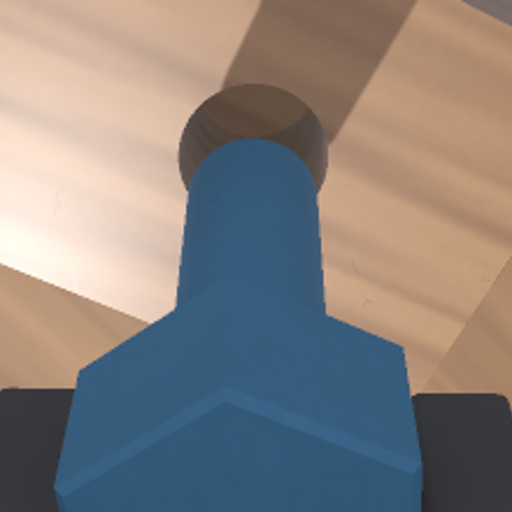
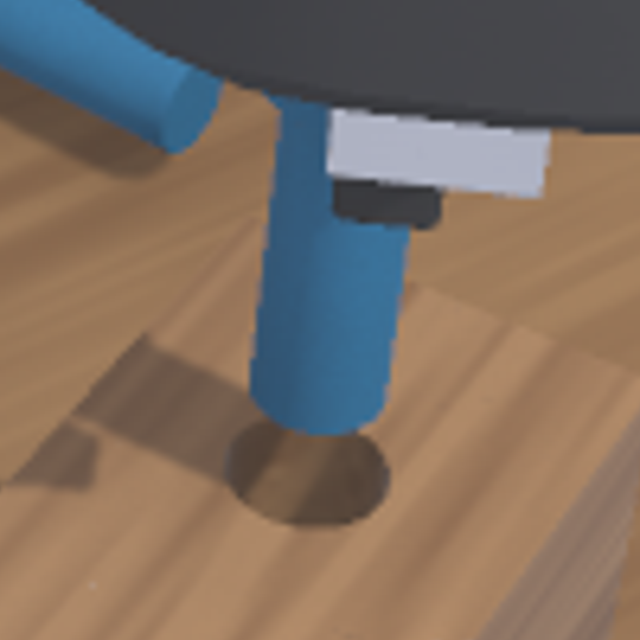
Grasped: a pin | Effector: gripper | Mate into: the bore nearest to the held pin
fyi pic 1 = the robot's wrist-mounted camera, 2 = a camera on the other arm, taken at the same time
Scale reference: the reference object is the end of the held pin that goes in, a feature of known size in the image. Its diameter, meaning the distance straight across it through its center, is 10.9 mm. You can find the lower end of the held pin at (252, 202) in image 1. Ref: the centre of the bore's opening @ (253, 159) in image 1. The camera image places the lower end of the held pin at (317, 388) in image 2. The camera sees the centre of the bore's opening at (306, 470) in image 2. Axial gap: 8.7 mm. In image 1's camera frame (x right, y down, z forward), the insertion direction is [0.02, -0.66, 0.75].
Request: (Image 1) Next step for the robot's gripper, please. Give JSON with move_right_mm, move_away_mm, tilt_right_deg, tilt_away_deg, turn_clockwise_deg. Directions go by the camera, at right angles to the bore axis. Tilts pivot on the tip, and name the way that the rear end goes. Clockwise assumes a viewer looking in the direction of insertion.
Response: {"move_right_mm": 0.0, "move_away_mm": 0.0, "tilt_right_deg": 0, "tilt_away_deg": 0, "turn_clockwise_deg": 0}
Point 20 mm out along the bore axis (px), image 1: (251, 267)
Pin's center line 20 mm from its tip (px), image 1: (249, 326)
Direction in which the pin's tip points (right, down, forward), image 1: [0.02, -0.66, 0.75]
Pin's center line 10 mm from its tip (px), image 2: (330, 290)
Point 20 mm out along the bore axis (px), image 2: (331, 277)
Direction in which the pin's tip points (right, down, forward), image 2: [-0.07, 0.83, 0.55]
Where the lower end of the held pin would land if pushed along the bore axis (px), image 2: (307, 470)
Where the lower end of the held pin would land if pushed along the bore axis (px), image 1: (253, 159)
